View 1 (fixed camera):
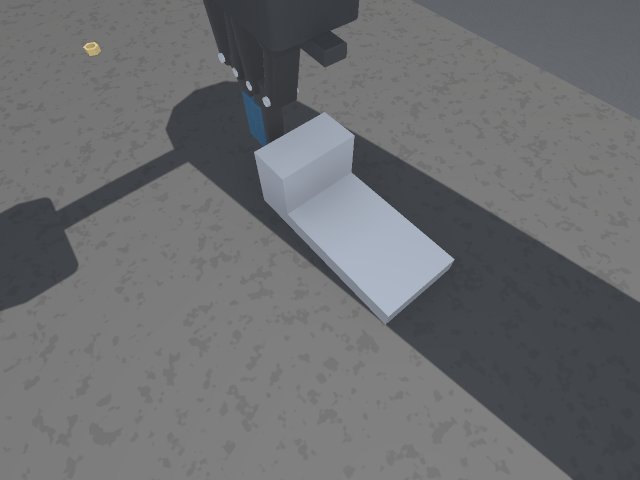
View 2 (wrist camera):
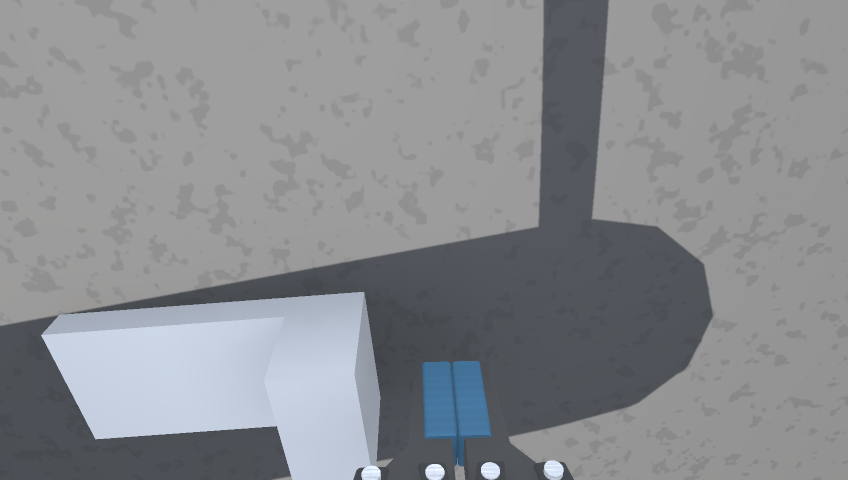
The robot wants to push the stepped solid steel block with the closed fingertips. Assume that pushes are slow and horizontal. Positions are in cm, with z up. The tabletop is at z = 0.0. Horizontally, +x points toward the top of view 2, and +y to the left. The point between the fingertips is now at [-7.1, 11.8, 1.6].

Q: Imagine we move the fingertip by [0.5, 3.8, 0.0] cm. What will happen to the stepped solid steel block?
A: It slides, and turns counterclockwise by about 5° (seen from above).

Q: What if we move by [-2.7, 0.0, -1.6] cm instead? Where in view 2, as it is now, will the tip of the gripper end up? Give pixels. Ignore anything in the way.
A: [445, 402]
